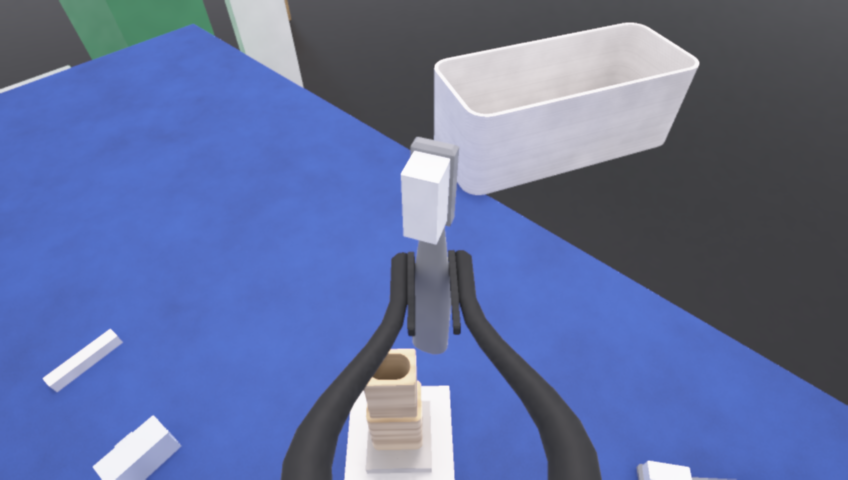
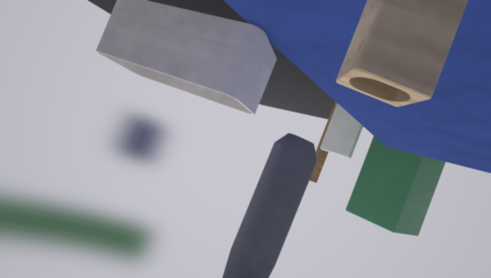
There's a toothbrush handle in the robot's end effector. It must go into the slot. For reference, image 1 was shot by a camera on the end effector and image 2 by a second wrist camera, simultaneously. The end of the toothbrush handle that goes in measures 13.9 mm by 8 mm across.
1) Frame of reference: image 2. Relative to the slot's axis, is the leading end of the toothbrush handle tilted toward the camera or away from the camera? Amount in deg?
away, 0.3 degrees
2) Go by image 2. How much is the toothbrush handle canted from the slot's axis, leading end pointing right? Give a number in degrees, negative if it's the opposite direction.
0.7
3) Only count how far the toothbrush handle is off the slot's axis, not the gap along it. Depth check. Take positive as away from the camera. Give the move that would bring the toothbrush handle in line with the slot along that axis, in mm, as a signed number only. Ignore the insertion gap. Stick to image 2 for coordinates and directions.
+9
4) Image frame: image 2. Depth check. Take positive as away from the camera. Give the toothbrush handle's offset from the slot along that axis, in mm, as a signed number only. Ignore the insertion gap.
-9
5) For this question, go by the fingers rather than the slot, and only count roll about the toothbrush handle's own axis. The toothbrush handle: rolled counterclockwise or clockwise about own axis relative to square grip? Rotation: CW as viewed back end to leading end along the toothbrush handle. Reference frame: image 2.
clockwise
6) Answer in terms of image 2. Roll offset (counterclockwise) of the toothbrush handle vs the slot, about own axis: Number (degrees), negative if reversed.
-20.2
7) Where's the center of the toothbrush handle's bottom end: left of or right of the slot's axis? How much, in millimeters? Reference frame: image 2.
left, 16 mm
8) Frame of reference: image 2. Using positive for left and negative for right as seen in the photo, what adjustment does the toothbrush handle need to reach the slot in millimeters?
-16 mm
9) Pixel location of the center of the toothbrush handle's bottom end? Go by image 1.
(429, 347)
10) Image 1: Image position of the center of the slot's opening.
(389, 366)
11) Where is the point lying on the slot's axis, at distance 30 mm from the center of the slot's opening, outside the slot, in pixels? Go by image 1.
(384, 330)
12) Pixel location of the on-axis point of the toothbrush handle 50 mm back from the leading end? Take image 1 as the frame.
(431, 268)
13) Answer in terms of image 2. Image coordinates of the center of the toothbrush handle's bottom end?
(301, 138)
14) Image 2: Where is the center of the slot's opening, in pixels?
(378, 89)
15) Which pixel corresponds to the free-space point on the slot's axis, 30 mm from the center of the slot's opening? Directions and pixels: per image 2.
(343, 182)
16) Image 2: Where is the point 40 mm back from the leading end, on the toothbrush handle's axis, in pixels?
(247, 270)
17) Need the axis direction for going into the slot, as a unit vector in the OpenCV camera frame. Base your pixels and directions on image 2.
[0.37, -0.93, 0.03]
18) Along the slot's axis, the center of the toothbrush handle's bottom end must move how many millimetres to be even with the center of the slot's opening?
23 mm
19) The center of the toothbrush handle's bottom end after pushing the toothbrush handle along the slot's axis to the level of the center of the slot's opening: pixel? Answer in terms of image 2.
(329, 64)
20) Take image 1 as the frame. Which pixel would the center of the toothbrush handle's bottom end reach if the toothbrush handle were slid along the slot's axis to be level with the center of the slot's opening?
(429, 374)
